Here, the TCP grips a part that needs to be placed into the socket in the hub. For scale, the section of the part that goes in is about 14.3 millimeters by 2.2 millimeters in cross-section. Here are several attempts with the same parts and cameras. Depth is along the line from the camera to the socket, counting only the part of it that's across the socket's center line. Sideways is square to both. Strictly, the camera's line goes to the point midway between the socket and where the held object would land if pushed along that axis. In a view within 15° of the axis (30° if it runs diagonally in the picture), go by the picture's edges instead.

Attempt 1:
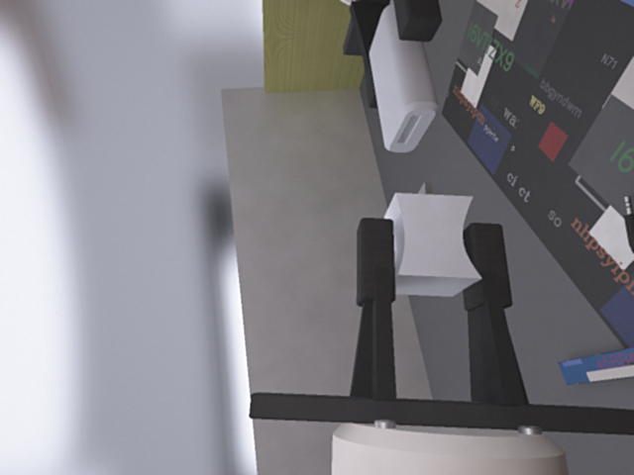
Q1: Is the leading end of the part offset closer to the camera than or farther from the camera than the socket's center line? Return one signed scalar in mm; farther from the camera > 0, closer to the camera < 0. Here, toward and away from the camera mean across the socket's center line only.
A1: 4.8
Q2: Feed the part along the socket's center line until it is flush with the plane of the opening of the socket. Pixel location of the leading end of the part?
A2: [411, 138]

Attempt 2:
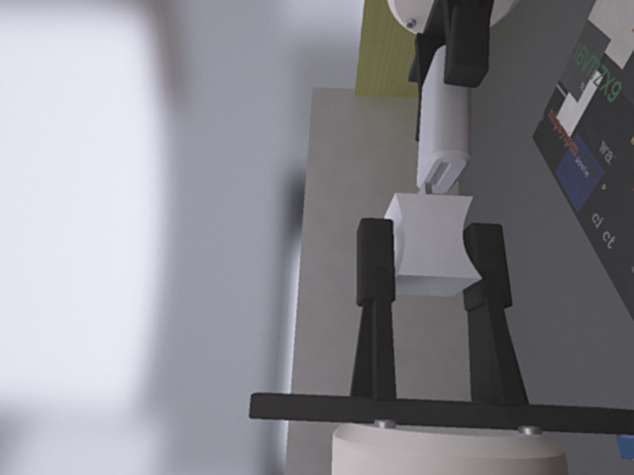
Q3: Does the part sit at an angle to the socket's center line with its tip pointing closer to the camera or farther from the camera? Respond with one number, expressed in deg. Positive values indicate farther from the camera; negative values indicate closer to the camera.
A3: -3
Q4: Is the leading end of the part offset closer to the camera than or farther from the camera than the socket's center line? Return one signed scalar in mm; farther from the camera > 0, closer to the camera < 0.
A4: -2.9
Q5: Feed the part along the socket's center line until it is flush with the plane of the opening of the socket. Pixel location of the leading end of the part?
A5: [423, 170]

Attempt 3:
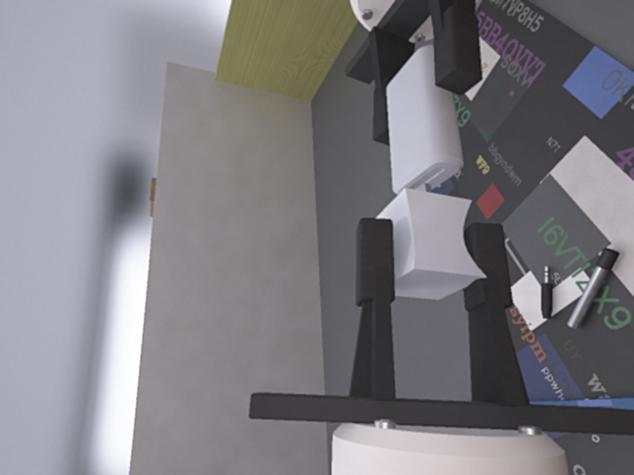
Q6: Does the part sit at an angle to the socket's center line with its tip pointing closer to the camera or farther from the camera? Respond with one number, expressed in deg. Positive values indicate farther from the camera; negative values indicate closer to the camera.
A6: 2
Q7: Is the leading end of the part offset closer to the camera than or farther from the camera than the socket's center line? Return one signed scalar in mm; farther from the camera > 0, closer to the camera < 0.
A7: 3.5
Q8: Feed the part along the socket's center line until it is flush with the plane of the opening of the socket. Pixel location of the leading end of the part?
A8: [415, 186]

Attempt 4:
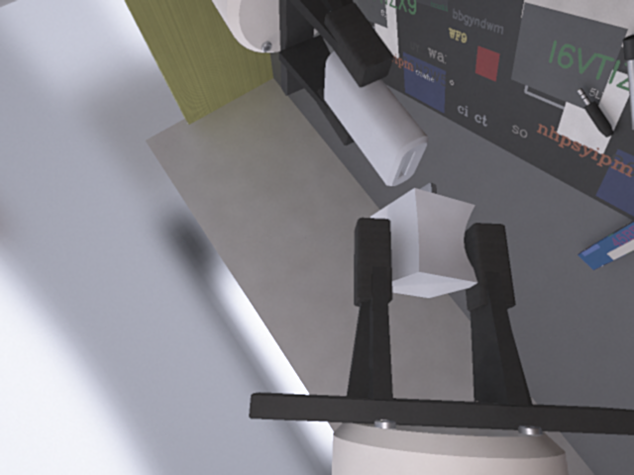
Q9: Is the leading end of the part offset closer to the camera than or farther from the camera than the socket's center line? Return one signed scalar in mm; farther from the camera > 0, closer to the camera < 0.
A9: -2.6
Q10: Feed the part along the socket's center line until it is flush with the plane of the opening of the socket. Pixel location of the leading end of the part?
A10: [400, 167]

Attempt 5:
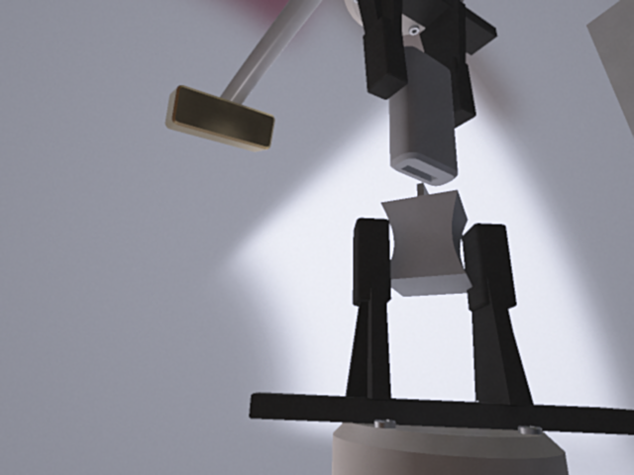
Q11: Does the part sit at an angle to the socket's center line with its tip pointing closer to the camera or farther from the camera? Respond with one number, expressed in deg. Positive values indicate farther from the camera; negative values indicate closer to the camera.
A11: 1
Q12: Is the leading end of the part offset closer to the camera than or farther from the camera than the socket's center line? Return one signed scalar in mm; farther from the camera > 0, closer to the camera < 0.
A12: -5.3
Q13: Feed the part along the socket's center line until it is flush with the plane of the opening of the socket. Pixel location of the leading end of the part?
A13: [423, 166]

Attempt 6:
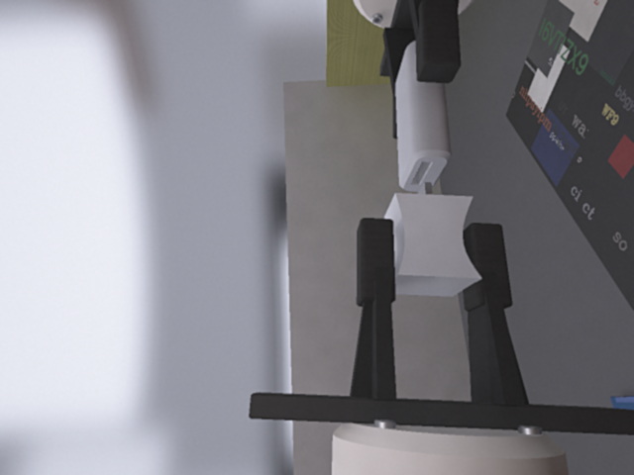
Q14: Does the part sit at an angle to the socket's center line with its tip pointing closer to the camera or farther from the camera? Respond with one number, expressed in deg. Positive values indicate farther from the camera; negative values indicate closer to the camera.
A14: 0
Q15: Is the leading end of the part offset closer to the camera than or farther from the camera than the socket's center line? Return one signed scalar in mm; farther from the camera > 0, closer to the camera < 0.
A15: 0.0
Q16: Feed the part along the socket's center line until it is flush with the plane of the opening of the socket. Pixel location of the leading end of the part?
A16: [420, 174]

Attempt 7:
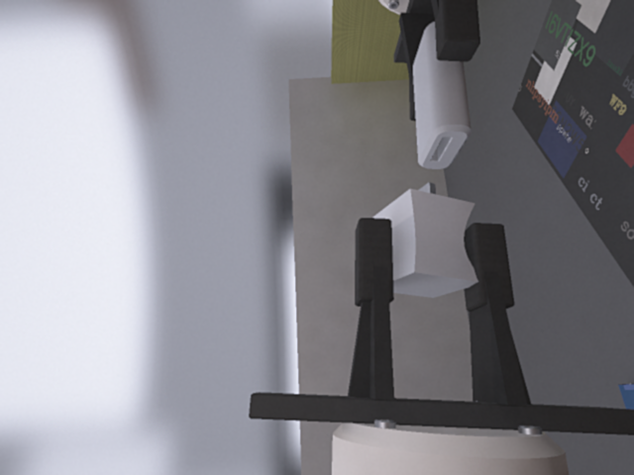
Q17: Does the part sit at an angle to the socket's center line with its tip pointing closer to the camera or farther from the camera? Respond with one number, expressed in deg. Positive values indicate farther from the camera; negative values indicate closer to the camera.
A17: 0
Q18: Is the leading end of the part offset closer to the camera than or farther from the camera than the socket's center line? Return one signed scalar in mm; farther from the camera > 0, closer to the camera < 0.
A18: -3.4
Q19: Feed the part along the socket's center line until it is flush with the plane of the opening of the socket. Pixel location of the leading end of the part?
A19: [416, 147]

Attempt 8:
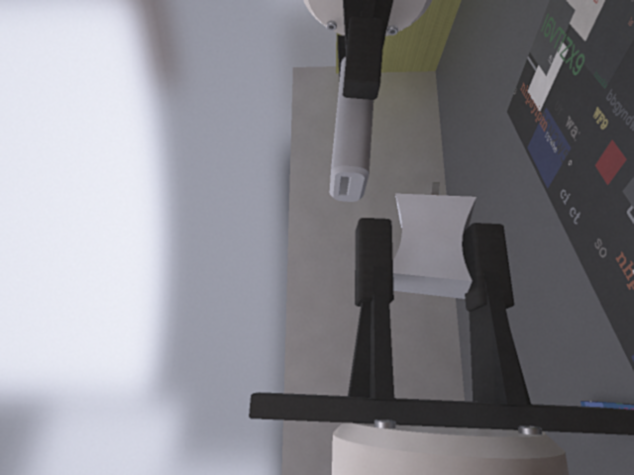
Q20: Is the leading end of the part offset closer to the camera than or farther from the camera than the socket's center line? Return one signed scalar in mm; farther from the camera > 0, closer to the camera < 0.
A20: -2.9
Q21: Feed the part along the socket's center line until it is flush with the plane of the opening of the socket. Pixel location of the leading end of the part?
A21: [435, 184]
